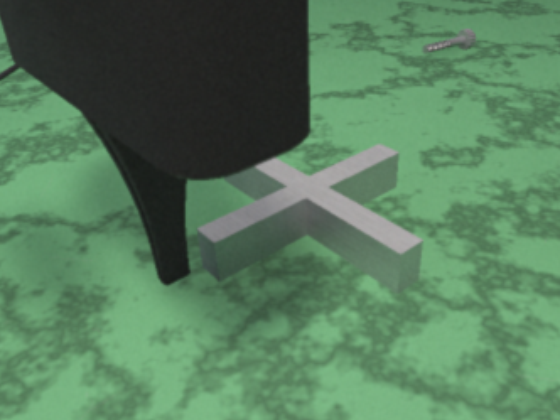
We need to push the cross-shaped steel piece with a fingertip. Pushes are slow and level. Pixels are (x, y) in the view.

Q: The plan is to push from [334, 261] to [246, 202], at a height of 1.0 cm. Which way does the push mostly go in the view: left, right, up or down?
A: left

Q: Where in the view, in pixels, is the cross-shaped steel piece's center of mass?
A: [308, 205]

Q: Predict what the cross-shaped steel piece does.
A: It slides, and turns clockwise by about 30° (seen from above).
